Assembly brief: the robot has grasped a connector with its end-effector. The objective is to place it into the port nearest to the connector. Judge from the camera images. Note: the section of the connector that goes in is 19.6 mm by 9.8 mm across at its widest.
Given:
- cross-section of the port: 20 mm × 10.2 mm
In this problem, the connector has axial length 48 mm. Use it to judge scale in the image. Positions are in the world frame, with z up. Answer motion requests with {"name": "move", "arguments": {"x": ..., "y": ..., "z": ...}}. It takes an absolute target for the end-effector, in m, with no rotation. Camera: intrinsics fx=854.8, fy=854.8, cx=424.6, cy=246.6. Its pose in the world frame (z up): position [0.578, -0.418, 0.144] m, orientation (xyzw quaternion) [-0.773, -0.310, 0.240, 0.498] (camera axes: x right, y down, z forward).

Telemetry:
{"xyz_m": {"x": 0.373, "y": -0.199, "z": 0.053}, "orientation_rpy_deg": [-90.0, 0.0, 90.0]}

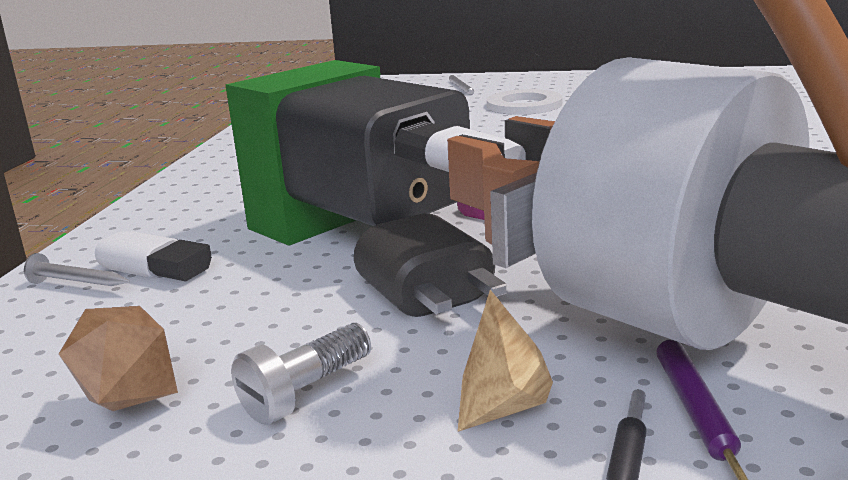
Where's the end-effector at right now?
{"x": 0.373, "y": -0.199, "z": 0.053}

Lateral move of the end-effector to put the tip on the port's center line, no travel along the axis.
{"name": "move", "arguments": {"x": 0.373, "y": -0.196, "z": 0.054}}
